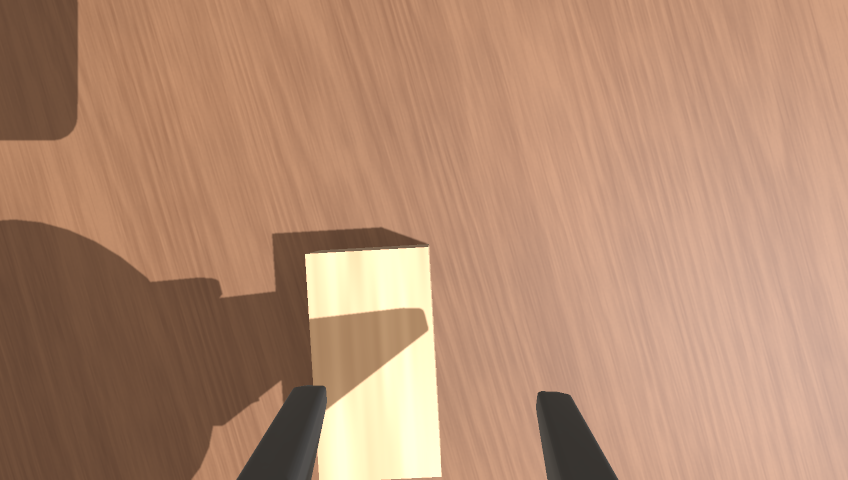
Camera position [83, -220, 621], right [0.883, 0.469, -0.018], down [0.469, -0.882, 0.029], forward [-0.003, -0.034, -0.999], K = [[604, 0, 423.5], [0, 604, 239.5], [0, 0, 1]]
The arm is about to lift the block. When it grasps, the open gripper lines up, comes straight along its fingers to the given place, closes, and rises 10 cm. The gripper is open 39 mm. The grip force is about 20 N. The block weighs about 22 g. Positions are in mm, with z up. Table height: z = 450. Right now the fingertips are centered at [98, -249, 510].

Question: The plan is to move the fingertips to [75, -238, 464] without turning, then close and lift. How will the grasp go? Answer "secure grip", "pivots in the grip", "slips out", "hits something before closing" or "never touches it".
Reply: secure grip

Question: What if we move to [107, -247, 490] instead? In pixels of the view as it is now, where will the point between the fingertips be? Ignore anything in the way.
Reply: [472, 383]

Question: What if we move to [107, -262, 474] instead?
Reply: [439, 418]

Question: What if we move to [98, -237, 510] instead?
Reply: [462, 339]

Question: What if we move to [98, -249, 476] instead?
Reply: [430, 355]

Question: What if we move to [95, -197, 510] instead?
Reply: [546, 143]

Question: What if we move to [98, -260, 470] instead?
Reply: [410, 392]
